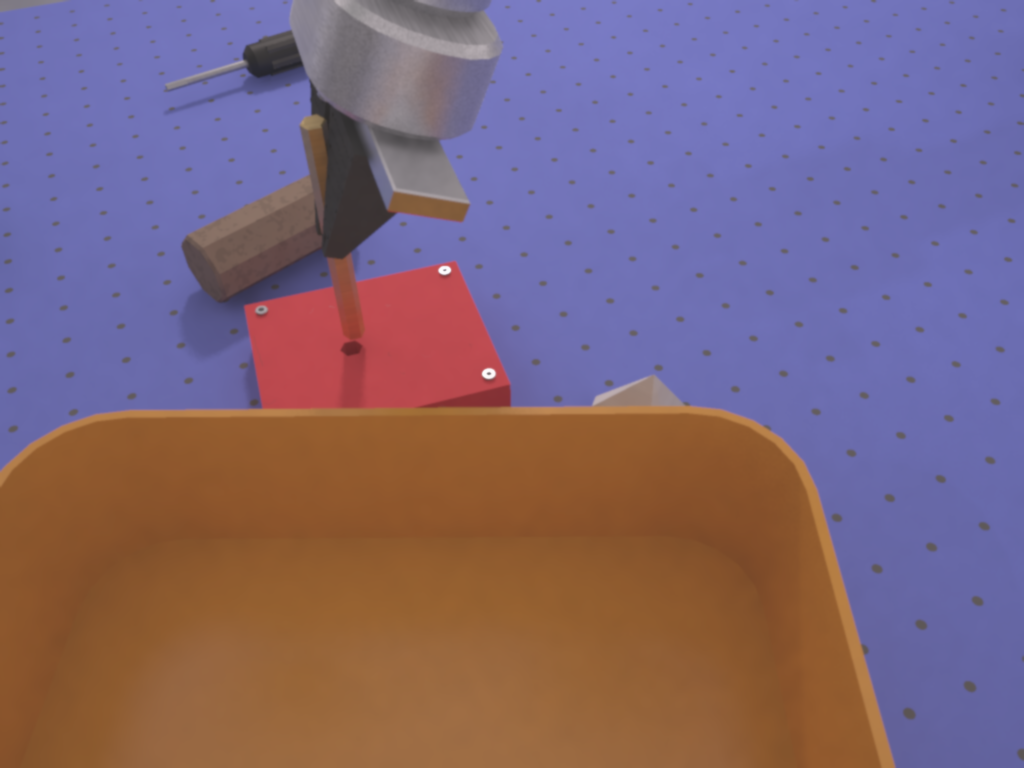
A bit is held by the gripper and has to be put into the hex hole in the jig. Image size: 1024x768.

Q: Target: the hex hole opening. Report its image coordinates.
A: (351, 348)
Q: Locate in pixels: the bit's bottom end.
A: (354, 333)
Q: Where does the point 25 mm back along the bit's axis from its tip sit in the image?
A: (343, 277)
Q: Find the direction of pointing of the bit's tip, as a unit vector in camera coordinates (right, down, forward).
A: [0.01, 0.66, 0.75]
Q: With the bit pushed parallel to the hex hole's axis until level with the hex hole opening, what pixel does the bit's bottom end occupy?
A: (355, 341)
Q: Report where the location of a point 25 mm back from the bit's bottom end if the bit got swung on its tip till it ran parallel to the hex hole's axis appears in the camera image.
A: (343, 274)
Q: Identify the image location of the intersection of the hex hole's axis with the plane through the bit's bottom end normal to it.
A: (350, 340)
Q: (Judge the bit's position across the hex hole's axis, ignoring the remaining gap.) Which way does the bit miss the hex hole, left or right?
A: right
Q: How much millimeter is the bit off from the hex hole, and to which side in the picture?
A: 1.8 mm to the right
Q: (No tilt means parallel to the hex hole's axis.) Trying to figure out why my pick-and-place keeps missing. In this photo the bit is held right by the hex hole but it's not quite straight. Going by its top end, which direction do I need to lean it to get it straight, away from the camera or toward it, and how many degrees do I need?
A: Away from the camera, 2°
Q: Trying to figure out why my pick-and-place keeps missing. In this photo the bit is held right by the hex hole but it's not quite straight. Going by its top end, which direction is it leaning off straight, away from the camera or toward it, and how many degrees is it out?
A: Toward the camera, 2°
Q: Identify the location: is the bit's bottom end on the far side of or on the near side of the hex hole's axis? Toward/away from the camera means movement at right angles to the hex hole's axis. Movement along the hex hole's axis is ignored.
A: Far side
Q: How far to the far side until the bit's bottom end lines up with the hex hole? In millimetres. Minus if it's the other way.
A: -3.0
